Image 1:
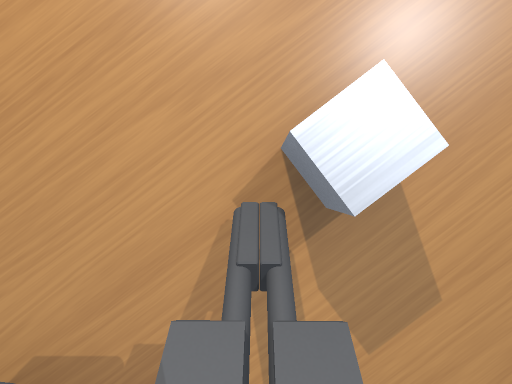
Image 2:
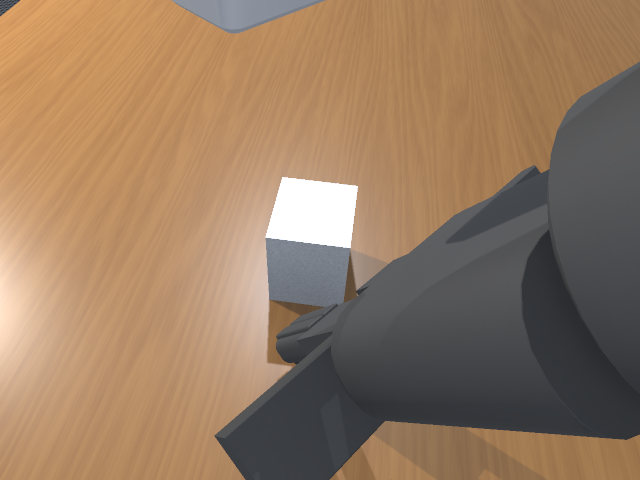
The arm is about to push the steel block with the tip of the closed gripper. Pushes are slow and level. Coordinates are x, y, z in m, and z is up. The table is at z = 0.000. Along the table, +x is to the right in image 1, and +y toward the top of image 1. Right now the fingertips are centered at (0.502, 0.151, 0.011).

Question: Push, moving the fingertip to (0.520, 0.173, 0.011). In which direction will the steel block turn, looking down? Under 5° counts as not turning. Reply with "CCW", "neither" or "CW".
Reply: CW
